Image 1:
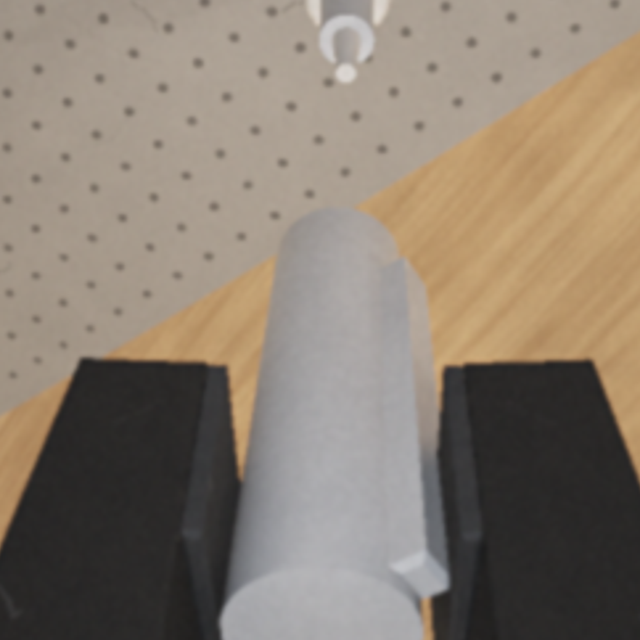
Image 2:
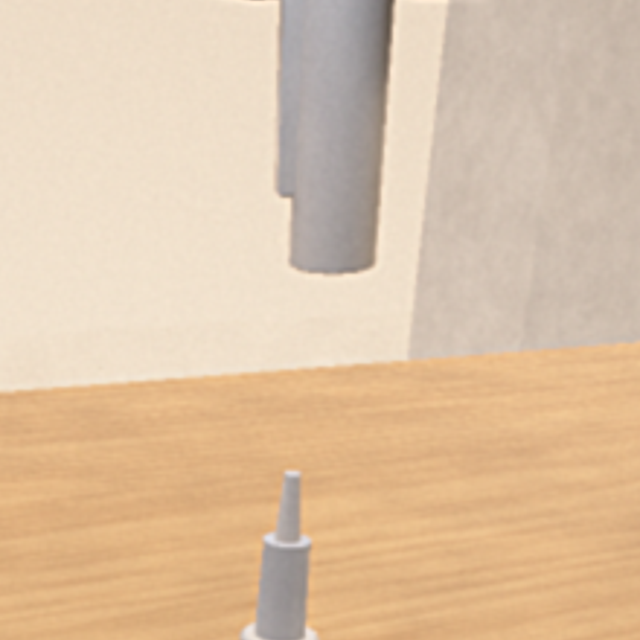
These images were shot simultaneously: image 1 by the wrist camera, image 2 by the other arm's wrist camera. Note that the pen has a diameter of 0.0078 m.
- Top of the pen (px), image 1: (345, 73)
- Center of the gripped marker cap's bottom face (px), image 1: (337, 260)
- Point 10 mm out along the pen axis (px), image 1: (345, 110)
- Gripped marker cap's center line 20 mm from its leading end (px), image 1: (332, 377)
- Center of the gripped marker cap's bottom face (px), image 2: (331, 264)
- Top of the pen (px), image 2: (292, 473)
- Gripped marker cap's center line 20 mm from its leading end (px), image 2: (340, 110)
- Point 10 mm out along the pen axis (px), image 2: (298, 404)
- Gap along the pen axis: 28 mm
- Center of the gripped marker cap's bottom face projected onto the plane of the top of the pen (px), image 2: (314, 462)
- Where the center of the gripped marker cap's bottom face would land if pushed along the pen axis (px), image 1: (341, 127)
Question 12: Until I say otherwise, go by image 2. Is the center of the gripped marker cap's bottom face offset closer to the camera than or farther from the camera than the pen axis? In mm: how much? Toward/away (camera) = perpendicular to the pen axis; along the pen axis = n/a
7 mm farther
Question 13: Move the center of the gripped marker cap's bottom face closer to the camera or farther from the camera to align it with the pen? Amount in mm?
7 mm closer
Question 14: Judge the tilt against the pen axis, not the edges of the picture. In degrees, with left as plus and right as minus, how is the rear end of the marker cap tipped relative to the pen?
+2°
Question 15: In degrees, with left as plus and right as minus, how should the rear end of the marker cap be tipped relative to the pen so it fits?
-2°
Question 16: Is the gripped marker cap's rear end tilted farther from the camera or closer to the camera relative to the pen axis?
Closer
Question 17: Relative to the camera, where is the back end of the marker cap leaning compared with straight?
Toward the camera
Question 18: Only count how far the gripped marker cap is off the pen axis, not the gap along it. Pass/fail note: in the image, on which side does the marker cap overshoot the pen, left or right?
Right
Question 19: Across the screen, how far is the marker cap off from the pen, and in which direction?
3 mm to the right
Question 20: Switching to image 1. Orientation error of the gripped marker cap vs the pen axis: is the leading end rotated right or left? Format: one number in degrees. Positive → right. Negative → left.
+1
